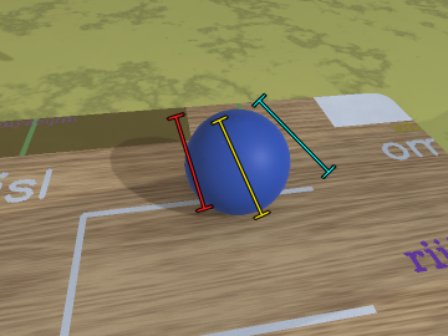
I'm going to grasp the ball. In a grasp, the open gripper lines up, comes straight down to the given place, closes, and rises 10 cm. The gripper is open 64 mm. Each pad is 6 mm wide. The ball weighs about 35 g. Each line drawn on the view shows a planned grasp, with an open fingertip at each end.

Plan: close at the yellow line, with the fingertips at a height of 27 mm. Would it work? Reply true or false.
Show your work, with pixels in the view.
Open fingertips: [219, 120] and [261, 215]
Way in: clear.
The fingers overlap it by 21 mm from their tips.
Width at the pads: 47 mm
Once gripped, the pads press on it about 10° from head-on.
Weight: about 35 g
Center of mass: [237, 161], 1 mm horizontally from the middle of where it's gripped
The pads can hold that.
Answer: true
